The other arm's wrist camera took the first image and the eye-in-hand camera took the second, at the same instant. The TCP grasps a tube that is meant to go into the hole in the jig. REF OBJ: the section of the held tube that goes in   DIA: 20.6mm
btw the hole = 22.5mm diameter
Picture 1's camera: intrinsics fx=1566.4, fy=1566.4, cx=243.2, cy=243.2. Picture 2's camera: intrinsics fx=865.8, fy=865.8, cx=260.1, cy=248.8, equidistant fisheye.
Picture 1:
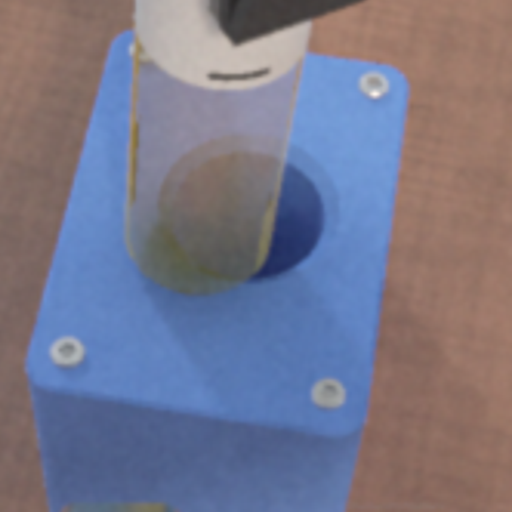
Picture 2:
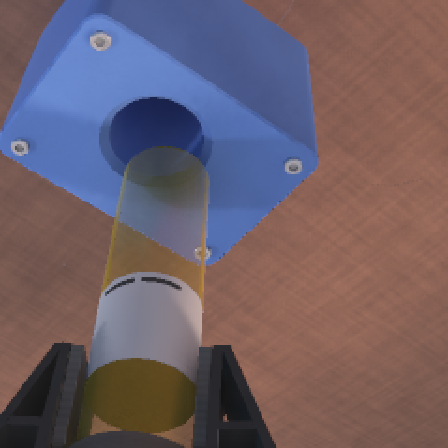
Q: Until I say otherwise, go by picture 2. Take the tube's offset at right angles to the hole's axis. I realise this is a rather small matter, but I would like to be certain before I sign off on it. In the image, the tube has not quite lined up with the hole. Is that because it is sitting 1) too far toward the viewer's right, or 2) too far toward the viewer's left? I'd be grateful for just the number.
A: 1
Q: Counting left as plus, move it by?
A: 3.8 mm
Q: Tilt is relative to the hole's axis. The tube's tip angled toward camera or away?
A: away
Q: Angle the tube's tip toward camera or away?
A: toward
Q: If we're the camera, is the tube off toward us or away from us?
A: away from us
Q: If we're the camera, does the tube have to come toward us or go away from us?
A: toward us
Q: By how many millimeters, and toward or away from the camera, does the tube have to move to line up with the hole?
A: 9.3 mm toward the camera.
